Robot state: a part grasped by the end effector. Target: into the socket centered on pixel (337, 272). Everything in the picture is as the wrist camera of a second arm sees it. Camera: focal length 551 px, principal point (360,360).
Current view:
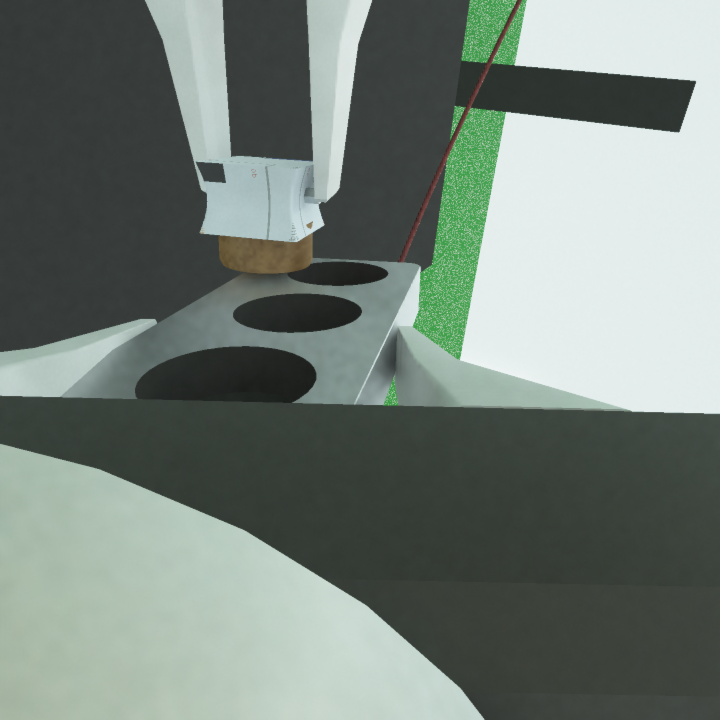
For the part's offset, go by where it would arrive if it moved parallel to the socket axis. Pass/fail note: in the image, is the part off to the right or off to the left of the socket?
Off to the left
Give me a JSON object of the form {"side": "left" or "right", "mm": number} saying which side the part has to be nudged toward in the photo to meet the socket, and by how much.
{"side": "right", "mm": 23.5}
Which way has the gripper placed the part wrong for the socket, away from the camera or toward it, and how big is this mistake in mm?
Away from the camera, 4.8 mm.
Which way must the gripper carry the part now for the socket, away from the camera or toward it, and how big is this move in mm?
Toward the camera, 4.8 mm.
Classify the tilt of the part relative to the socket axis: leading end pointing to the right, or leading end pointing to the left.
Left
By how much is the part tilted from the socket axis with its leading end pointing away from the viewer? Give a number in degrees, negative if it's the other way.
1.2
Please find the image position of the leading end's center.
(266,262)
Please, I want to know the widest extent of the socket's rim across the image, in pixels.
101 px
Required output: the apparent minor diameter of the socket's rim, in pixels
24 px
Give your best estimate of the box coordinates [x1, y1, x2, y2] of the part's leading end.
[222, 252, 309, 273]
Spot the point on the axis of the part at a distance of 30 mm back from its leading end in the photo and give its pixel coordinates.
(264,167)
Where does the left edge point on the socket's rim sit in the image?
(287,273)
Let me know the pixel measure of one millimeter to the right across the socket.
3.0
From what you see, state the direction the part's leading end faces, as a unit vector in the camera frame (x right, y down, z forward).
[-0.05, 0.92, 0.40]
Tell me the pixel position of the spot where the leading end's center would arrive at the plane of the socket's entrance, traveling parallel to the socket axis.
(267,270)
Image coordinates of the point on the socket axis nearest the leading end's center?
(337,264)
